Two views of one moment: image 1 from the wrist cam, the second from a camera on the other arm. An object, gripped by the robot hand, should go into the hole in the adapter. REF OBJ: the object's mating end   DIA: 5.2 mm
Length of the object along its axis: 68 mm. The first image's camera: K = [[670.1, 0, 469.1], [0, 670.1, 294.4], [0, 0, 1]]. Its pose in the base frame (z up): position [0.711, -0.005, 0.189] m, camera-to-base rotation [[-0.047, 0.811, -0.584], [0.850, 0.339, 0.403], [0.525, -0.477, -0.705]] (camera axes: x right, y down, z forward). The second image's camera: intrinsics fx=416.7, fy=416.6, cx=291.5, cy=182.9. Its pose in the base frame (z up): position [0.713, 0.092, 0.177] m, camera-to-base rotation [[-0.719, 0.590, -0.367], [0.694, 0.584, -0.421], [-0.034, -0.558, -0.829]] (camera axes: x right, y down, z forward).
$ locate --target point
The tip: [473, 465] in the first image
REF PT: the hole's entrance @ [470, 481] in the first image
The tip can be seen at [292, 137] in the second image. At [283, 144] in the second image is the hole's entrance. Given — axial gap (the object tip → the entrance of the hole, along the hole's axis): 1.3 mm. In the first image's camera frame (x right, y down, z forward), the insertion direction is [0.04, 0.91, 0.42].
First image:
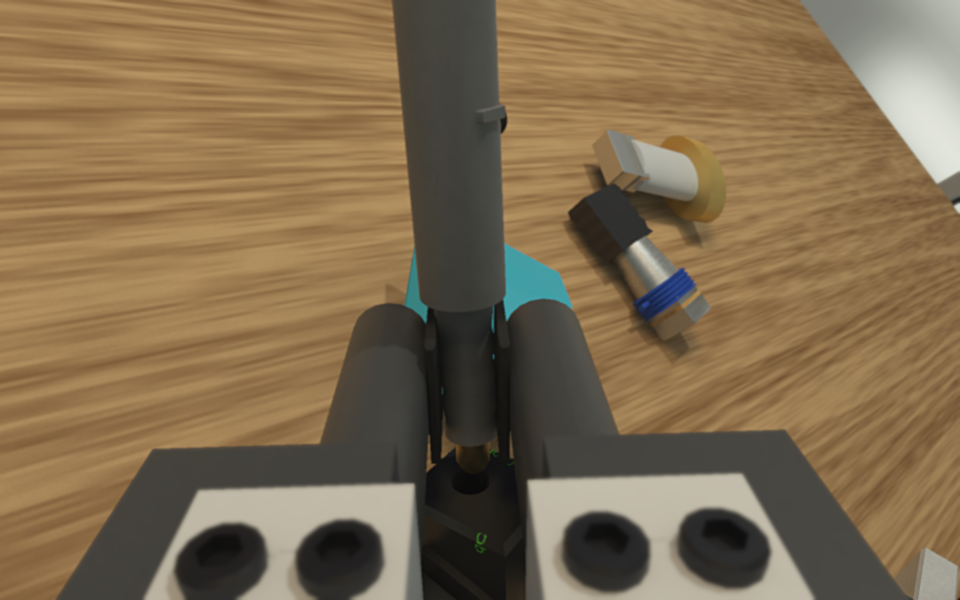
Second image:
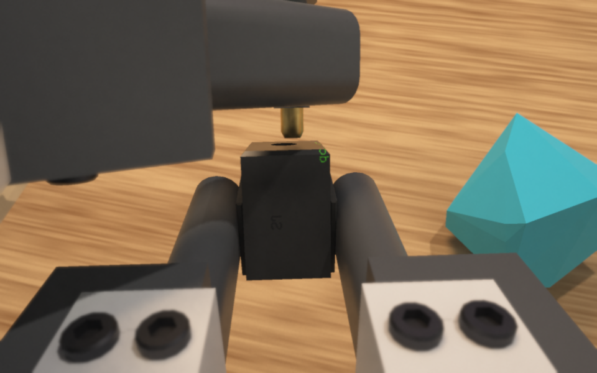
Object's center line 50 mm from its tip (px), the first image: [452, 139]
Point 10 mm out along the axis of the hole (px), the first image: [468, 427]
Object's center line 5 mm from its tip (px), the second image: [291, 115]
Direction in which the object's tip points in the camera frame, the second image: [0.02, 0.99, 0.17]
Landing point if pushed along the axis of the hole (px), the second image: [292, 143]
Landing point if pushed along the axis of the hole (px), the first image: [474, 472]
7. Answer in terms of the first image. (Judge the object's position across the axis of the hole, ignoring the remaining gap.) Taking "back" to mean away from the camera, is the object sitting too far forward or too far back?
too far back
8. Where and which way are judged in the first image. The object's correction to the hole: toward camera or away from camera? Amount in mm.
Toward camera, 2.0 mm.
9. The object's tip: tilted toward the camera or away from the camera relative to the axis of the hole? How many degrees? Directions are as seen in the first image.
Toward, 1°
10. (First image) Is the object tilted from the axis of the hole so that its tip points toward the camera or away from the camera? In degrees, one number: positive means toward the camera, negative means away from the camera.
1
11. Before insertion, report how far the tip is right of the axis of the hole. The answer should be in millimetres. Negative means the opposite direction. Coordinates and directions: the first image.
0.6
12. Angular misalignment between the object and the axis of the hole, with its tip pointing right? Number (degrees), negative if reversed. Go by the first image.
1
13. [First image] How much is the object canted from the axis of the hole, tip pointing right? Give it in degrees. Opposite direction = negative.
1
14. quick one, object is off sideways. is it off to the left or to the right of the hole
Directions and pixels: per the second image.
to the right
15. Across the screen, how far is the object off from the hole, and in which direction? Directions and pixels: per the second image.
2.0 mm to the right
